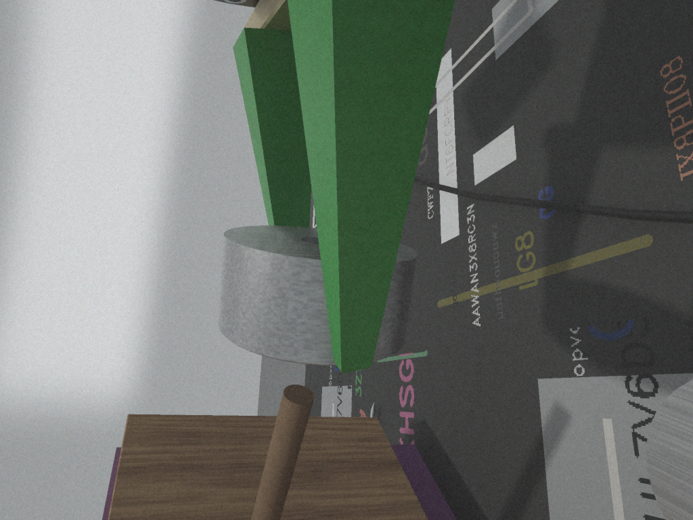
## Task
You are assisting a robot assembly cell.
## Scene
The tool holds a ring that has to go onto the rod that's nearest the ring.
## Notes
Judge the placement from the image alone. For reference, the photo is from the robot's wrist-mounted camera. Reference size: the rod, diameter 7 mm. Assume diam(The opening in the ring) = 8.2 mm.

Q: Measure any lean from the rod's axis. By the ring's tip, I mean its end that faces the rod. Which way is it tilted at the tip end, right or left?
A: right

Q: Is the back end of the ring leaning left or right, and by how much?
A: Left, 8°

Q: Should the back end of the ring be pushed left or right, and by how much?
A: Right, 8°

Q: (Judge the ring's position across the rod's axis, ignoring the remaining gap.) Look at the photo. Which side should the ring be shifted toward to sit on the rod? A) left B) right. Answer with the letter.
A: B

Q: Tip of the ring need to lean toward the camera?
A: No

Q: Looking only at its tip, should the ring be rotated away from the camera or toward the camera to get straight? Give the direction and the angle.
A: Away from the camera, 8°

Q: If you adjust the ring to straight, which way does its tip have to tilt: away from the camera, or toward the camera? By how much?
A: Away from the camera, 8 degrees

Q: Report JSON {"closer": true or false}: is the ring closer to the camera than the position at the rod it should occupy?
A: {"closer": true}
